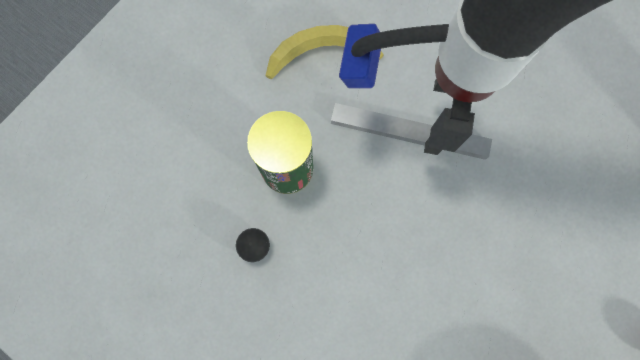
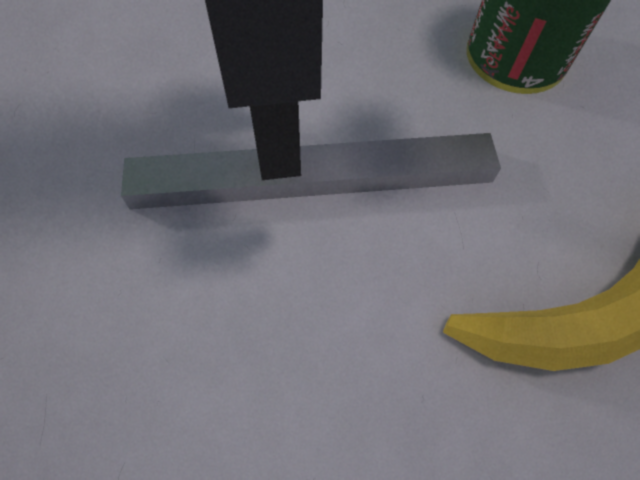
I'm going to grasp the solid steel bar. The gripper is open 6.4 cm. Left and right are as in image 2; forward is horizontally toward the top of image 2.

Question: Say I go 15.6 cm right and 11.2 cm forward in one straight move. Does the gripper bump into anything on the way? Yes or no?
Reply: Yes
